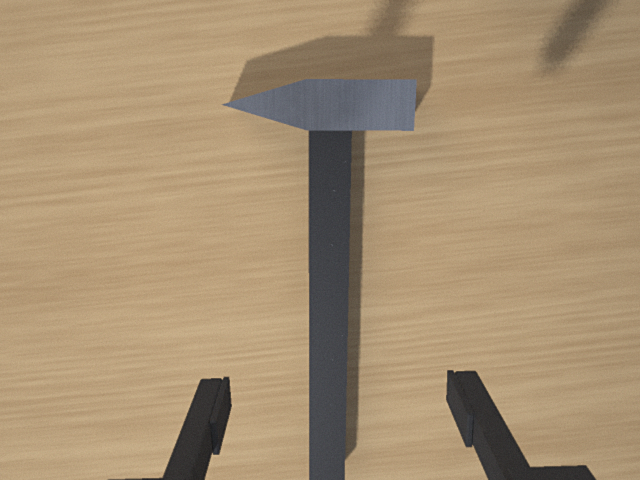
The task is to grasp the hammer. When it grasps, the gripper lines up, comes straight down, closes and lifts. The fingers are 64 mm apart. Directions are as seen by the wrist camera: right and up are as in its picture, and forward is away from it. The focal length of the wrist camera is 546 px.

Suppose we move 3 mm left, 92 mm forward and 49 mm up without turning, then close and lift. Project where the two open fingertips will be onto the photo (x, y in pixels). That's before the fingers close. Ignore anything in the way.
(256, 230) and (394, 226)

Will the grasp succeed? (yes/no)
yes
